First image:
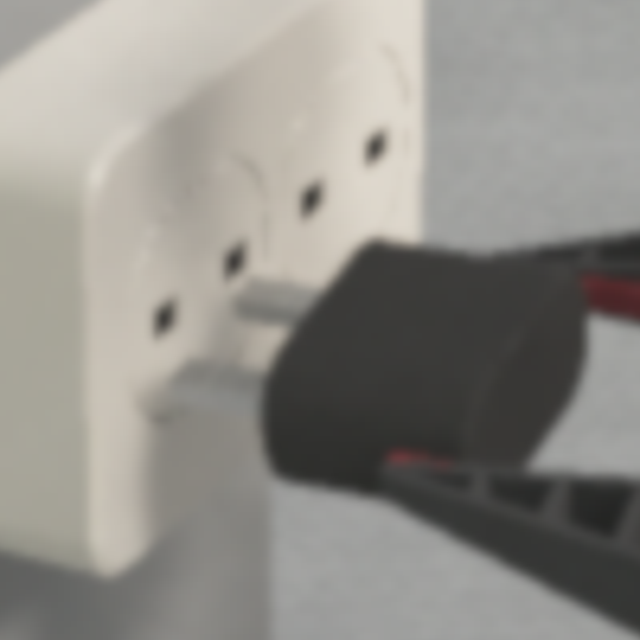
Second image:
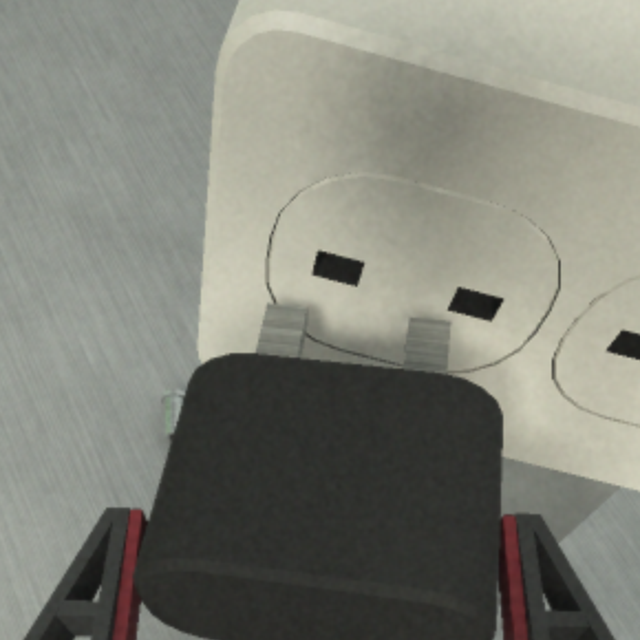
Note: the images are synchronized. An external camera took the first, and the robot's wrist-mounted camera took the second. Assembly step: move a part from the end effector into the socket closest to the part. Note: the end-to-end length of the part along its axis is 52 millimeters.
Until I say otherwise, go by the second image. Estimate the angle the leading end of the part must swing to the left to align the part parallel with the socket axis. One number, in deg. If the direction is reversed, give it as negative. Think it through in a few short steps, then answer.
Leading end at [357, 319]
50 mm back along its center line: [311, 609]
If it were straight, that would be at [300, 612]
The difference has a component of 10.4 px to the right
At about 7.94 px/mm, that's 10.4 / 7.94 = 1.3 mm
Its back end leans asin(1.3 / 50) = 1° that way, so its leading end points to the left
=> -1
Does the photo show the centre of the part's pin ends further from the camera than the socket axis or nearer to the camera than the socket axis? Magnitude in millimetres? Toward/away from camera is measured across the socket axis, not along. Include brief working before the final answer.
The second image: leading end at [357, 319], socket at [406, 286]
The first image: leading end at [209, 337], socket at [199, 290]
Let g be the gap along the axis, d the offset away from the second image's camera, and s the offset to the right in the second image
s ≈ -6.6 mm
In the second image it looks 5.6 mm out along the axis: 0.69 g + 0.72 d + 0.03 s = 5.6
In the first image it looks 6.6 mm across the axis (down is positive): 0.81 d - 0.59 s = 6.6
Solving: g = 4.9 mm, d = 3.3 mm
=> further, 3.3 mm
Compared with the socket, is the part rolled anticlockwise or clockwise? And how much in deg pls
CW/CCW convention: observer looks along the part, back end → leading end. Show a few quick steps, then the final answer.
Across its leading end, its midline runs from [268, 310] to [449, 328]
Matched to the socket, that would run from [269, 297] to [445, 340]
So it's rolled about 10° anticlockwise
=> anticlockwise, 10 degrees
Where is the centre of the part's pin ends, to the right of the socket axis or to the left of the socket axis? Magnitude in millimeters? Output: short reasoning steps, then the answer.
Leading end at [357, 319], socket at [406, 286]
Gap along the axis ≈ 4.8 mm
Pushed straight in, it lands at [362, 296]
Its miss has a component of 42.4 px to the left
Scale that way ≈ 6.41 px/mm
Offset = 42.4 / 6.41 = 6.6 mm
=> left, 6.6 mm
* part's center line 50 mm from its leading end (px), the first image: [519, 392]
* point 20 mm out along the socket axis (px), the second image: [390, 388]
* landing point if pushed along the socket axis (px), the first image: [180, 331]
